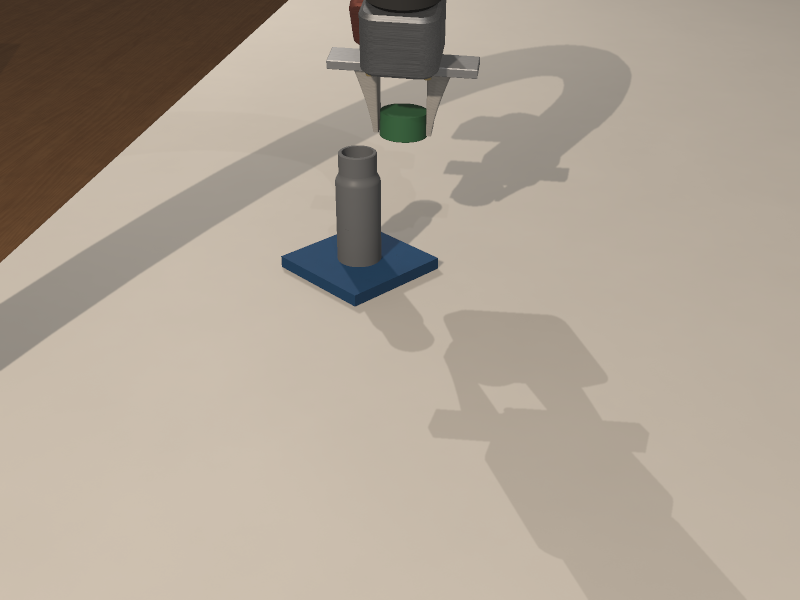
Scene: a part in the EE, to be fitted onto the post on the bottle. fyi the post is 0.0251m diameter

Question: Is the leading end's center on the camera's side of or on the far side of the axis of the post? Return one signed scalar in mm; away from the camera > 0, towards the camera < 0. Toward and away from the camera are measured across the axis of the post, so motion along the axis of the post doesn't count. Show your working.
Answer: Leading end at [403, 134], post at [357, 151]
Gap along the axis ≈ 10.7 mm
Pushed straight on, it lands at [403, 150]
Its miss has a component of 0.9 px away from the camera
Scale that way ≈ 0.57 px/mm
Offset = 0.9 / 0.57 = 1.6 mm
Final answer: 1.6

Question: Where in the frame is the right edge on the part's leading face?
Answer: [427, 135]

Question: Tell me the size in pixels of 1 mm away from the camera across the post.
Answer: 0.6

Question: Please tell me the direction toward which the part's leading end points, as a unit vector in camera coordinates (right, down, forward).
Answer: [-0.03, 0.88, 0.48]

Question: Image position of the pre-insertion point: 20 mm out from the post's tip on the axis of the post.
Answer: [356, 122]

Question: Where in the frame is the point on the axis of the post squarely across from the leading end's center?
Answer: [357, 136]
